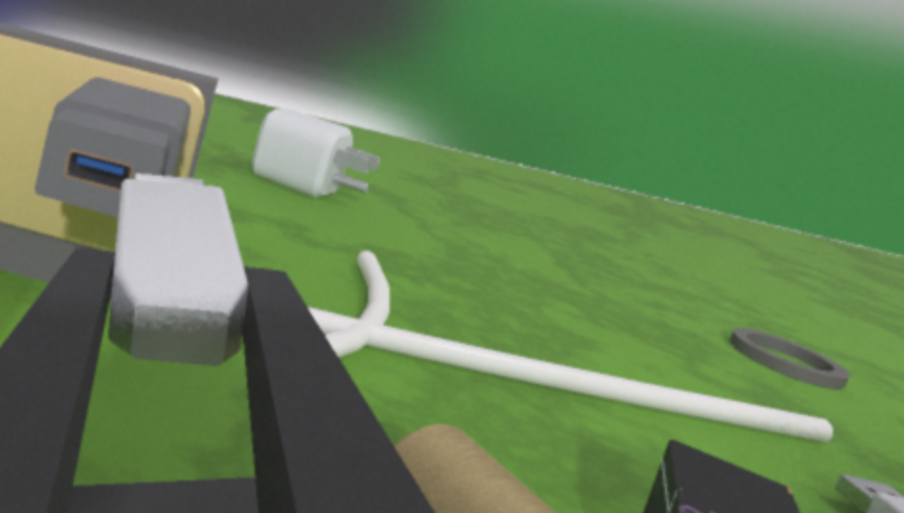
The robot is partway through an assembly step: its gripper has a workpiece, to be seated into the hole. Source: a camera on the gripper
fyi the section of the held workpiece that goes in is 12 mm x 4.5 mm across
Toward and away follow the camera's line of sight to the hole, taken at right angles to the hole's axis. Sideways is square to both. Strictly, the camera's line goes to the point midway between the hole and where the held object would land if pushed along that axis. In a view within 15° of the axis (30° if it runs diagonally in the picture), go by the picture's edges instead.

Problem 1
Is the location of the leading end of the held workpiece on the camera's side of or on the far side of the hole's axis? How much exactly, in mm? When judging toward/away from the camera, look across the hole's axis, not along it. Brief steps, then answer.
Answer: Tip at [168, 188], hole at [98, 170]
Gap along the axis ≈ 19.0 mm
Pushed straight in, it lands at [177, 164]
Its miss has a component of 44.2 px towards the camera
Scale that way ≈ 4.89 px/mm
Offset = 44.2 / 4.89 = 9.0 mm
Answer: camera's side, 9.0 mm
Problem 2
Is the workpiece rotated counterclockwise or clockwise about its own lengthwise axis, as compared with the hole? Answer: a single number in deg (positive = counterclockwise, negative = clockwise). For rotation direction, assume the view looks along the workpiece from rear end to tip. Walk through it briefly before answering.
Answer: Across its tip, its midline runs from [134, 185] to [202, 191]
Matched to the hole, that would run from [134, 180] to [201, 196]
So it's rolled about 8° counterclockwise
Answer: 8
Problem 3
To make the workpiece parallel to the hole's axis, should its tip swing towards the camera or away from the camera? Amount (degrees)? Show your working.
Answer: Tip at [168, 188]
50 mm back along its center line: [178, 323]
If it were straight, that would be at [129, 294]
The difference has a component of 2.3 px away from the camera
At about 7.96 px/mm, that's 2.3 / 7.96 = 0.3 mm
Its rear end leans asin(0.3 / 50) = 0° that way
Answer: 0°
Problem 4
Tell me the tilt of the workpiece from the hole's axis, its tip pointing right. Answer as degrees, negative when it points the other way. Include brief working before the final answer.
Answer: Tip at [168, 188]
50 mm back along its center line: [178, 323]
If it were straight, that would be at [129, 294]
The difference has a component of 56.9 px right
At about 8.47 px/mm, that's 56.9 / 8.47 = 6.7 mm
Its rear end leans asin(6.7 / 50) = 8° that way, so its tip points left
Answer: -8
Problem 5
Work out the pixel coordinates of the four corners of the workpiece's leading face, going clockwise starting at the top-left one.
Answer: [135, 173], [203, 179], [200, 203], [133, 197]
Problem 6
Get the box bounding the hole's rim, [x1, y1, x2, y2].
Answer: [65, 151, 131, 190]
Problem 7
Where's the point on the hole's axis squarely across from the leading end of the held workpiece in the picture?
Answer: [80, 195]
